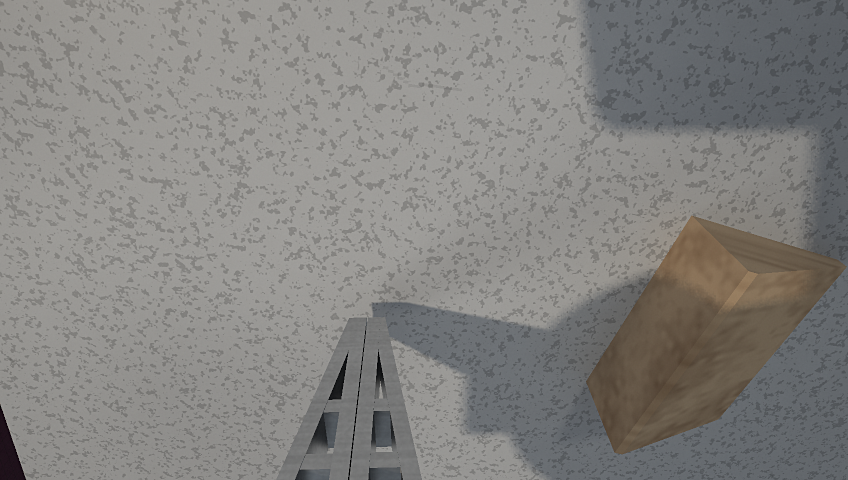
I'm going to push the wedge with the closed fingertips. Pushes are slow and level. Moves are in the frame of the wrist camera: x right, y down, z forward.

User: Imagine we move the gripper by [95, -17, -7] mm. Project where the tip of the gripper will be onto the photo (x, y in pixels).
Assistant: [824, 254]

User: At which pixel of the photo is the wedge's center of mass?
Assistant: [701, 341]

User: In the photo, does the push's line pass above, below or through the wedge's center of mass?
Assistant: Above it

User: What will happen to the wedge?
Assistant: It slides, and turns clockwise by about 45° (seen from above).

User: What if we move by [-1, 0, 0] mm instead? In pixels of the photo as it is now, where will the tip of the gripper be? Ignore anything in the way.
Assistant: [363, 331]
